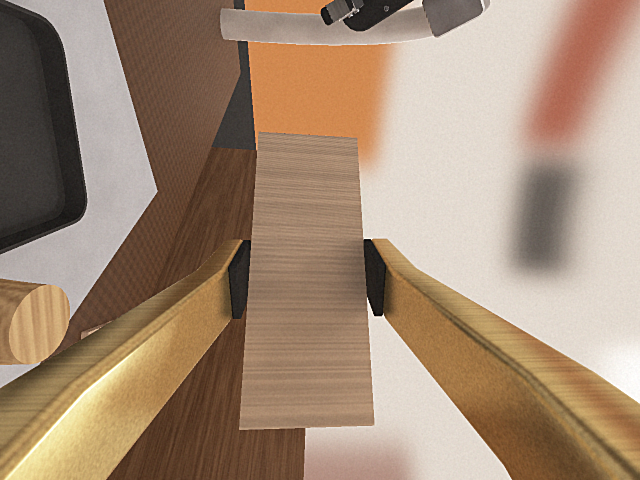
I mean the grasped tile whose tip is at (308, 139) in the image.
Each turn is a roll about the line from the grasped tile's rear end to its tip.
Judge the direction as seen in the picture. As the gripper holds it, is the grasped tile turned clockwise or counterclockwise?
clockwise
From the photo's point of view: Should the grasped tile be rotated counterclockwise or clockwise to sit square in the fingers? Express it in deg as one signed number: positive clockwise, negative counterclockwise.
-4
